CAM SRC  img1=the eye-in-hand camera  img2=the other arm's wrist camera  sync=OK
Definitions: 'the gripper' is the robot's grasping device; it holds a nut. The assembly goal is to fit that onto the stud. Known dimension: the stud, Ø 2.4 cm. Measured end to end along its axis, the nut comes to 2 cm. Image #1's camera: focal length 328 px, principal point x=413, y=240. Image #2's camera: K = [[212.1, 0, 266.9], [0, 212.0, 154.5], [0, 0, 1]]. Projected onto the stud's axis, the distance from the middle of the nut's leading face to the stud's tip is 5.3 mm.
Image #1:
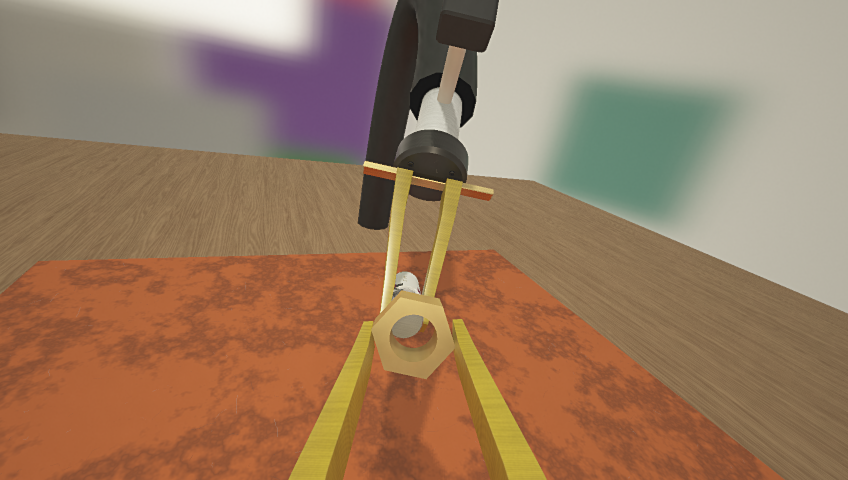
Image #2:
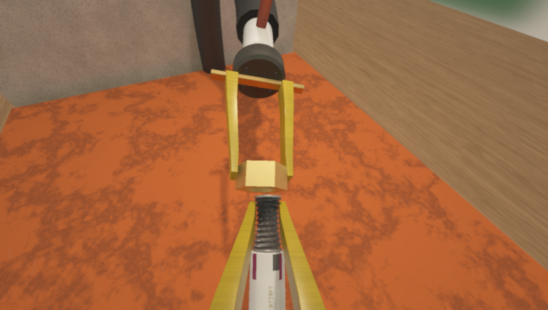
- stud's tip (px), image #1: x=403, y=319
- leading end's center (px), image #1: x=413, y=326
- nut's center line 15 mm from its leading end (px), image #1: x=413, y=335
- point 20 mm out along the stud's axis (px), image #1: x=403, y=330
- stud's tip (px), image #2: x=267, y=196
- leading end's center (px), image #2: x=261, y=190
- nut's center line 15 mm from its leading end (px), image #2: x=261, y=172
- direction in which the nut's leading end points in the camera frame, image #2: [-0.02, 0.95, -0.30]
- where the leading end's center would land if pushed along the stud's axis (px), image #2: x=260, y=196
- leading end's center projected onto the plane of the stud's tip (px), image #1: x=412, y=324

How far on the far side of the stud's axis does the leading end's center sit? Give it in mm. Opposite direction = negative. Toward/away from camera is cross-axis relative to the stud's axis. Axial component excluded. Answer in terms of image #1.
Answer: +3

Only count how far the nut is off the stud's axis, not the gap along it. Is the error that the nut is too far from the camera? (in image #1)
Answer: Yes

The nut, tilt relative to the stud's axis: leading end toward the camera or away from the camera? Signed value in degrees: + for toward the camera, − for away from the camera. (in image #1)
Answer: 0

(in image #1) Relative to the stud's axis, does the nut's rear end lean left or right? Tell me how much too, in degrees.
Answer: 1° left

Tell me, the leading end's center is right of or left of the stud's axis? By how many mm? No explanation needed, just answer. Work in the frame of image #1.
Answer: 5 mm right

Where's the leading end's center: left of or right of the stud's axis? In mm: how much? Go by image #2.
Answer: 6 mm left

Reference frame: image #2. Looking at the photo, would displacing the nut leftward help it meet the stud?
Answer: No
